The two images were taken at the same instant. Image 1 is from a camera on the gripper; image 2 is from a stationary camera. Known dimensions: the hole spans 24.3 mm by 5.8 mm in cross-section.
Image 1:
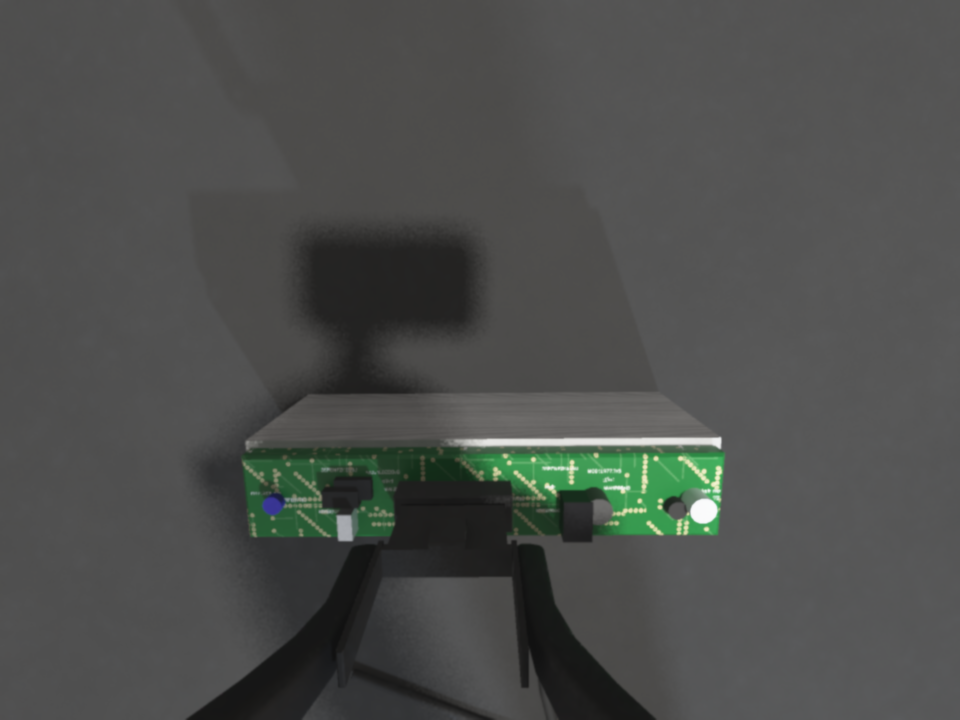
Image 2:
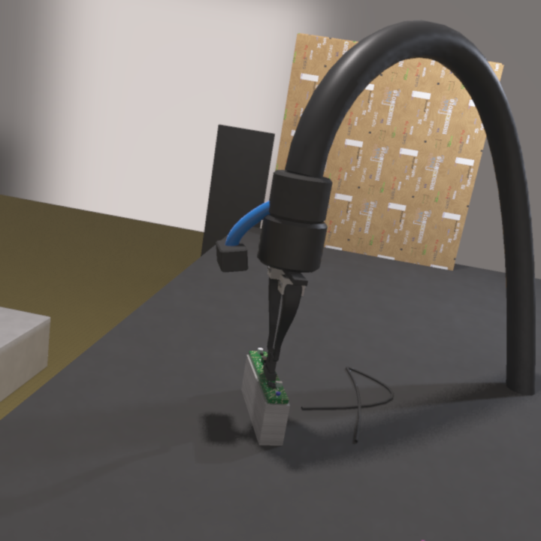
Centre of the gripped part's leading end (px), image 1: x=453, y=515
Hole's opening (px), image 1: x=453, y=515
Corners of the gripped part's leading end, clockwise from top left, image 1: x=401, y=504, x=504, y=504, x=504, y=526, x=402, y=526
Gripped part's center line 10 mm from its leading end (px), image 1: x=450, y=538
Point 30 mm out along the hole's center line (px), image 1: x=442, y=599
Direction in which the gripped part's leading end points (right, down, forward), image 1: [0.01, -0.19, 0.98]
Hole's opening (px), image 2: x=270, y=368
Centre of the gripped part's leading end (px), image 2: x=270, y=368
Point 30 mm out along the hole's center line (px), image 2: x=274, y=343
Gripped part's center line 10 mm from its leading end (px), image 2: x=271, y=359
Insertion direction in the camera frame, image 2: [-0.16, 0.96, 0.24]
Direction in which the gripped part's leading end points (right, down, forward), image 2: [-0.16, 0.96, 0.24]
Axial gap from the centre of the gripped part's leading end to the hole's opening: 0.2 mm
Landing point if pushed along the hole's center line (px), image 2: x=270, y=368
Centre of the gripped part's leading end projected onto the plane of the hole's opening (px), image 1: x=453, y=515
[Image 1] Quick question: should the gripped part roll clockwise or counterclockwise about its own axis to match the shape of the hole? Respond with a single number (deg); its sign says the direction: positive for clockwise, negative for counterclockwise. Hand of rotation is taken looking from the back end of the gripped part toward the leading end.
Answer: 0
